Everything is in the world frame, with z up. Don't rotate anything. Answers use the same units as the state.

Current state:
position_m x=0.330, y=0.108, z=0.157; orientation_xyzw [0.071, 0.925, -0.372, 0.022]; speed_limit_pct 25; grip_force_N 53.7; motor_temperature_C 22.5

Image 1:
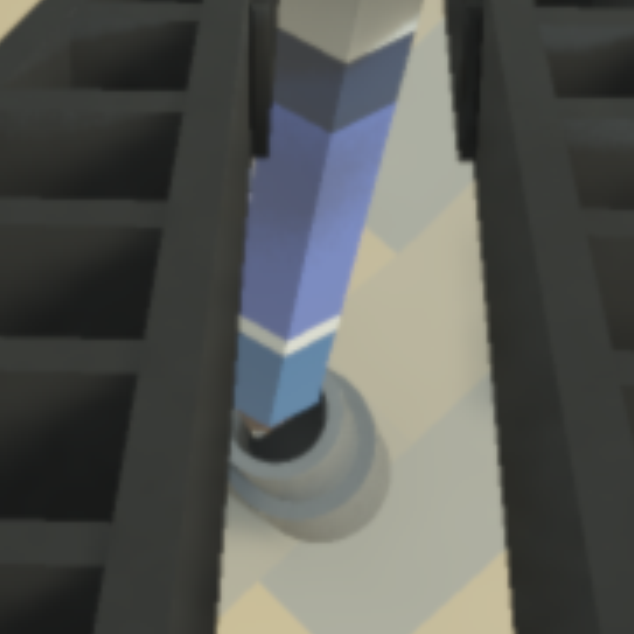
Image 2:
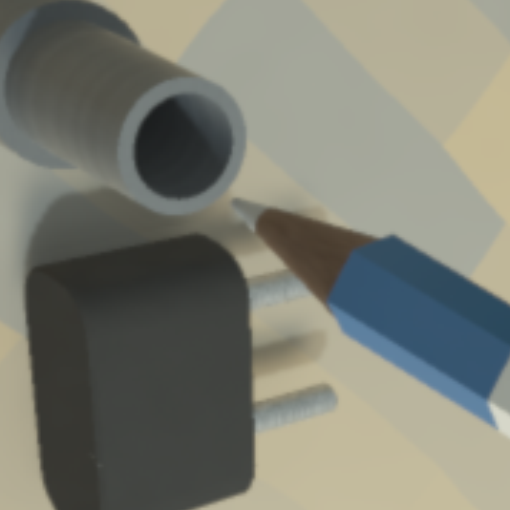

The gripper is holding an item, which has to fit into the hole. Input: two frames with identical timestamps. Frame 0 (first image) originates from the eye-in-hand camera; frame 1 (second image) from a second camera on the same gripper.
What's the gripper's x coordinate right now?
0.330 m
